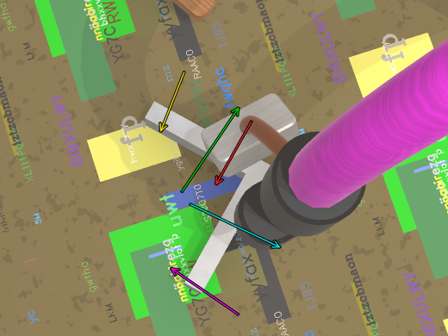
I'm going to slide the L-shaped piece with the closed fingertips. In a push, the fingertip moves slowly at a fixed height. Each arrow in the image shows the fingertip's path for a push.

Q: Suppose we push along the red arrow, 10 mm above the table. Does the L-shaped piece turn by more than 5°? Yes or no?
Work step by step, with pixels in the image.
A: The push goes from [251, 121] to [216, 183].
In the image, it goes mostly down.
The center of mass is at [214, 187].
The push's line passes through the center of mass.
Pushing down, through the center of mass, slides it with almost no turn.
Answer: No
